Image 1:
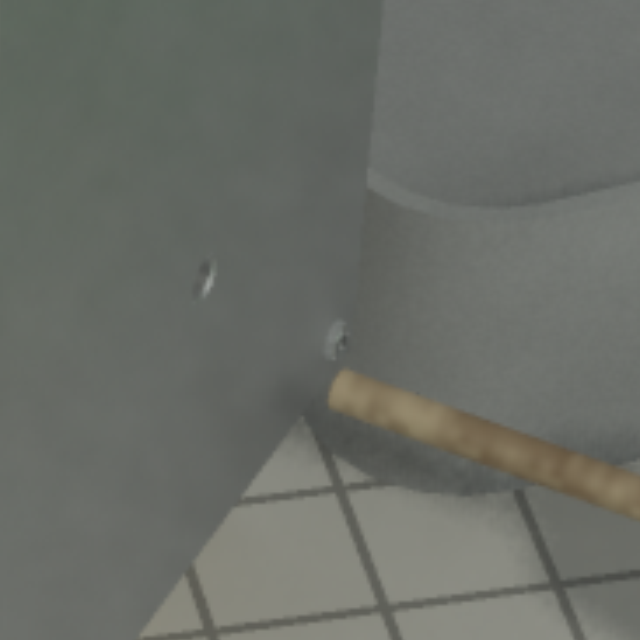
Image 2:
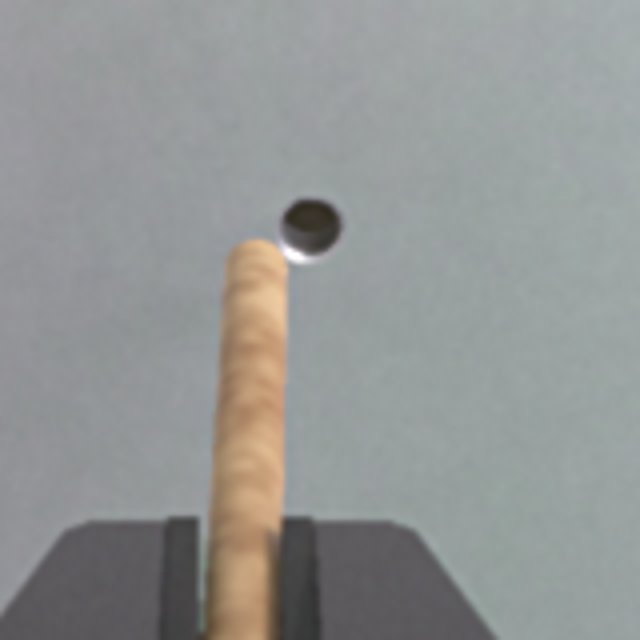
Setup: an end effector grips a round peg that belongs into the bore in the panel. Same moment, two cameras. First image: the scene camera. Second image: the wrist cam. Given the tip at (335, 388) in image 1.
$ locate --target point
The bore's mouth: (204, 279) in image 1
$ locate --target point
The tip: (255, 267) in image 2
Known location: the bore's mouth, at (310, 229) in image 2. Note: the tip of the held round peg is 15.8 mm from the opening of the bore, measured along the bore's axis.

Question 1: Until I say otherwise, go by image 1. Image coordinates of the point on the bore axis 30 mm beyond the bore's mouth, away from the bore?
(498, 382)
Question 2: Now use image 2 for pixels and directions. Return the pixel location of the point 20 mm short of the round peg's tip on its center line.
(249, 407)
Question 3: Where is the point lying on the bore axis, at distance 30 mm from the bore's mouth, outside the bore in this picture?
(318, 421)
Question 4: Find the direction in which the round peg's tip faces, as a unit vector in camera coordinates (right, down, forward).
[0.02, -0.50, 0.86]
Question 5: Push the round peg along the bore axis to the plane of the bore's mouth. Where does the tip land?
(255, 175)
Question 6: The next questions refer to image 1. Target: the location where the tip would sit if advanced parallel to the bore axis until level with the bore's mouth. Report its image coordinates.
(182, 333)
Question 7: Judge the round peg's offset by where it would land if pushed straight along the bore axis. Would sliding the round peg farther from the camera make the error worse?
No
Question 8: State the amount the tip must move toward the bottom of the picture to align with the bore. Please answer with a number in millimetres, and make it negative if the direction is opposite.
-5.5
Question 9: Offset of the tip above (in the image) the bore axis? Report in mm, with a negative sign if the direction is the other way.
-5.5
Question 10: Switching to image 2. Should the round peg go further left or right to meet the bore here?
right
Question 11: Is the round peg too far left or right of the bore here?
left
